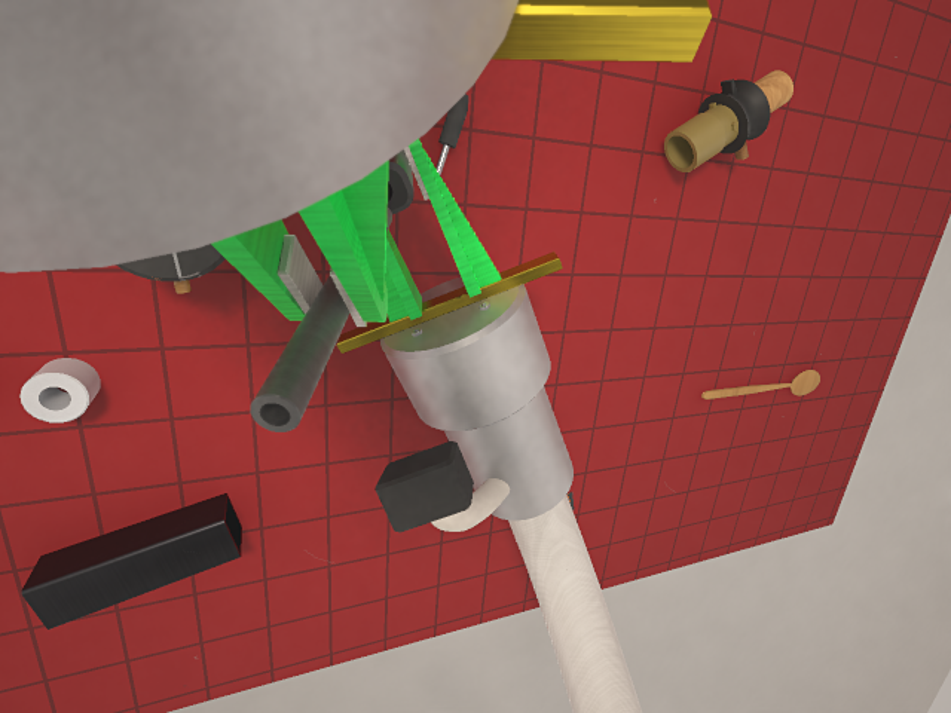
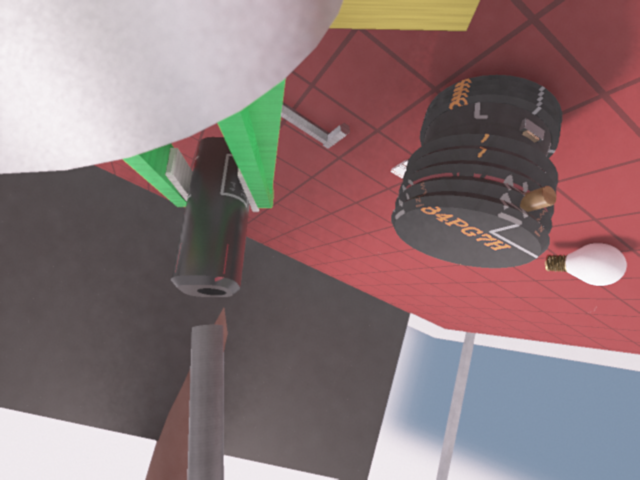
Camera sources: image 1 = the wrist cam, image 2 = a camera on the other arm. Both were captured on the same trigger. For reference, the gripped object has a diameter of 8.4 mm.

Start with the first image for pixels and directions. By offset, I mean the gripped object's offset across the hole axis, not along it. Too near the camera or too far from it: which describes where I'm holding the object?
Too far from it.
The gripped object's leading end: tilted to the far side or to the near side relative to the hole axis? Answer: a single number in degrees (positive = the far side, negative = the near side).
-1.9
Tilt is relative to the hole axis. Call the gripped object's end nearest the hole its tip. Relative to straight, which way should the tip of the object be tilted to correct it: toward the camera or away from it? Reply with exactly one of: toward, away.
away
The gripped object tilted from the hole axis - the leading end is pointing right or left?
Right
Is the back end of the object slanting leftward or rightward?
It slants leftward.
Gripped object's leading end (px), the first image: [380, 216]
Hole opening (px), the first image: [380, 191]
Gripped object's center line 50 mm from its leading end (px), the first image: [348, 275]
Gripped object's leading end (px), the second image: [207, 327]
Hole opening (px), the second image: [211, 292]
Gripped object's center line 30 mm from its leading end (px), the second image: [206, 451]
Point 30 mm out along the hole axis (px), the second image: [195, 401]
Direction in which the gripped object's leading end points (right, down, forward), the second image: [-0.11, -0.93, 0.36]
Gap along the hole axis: 11.3 mm
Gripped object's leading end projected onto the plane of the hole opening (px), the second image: [213, 287]
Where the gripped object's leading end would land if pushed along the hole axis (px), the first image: [381, 206]
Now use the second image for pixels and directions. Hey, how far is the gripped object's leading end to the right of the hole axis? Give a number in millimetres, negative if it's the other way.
0.3
